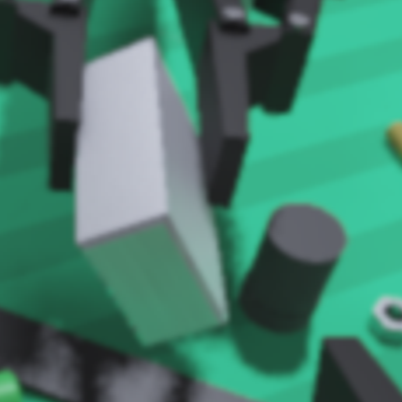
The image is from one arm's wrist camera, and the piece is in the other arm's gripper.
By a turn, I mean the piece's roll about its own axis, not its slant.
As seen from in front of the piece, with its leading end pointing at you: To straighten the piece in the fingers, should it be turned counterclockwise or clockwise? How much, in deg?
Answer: Clockwise, 32 deg
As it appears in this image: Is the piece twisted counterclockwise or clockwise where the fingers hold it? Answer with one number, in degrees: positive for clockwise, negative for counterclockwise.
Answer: -32
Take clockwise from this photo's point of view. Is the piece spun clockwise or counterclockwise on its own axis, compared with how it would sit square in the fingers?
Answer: Counterclockwise
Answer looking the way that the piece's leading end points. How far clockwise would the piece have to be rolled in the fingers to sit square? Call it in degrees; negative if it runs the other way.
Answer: -32
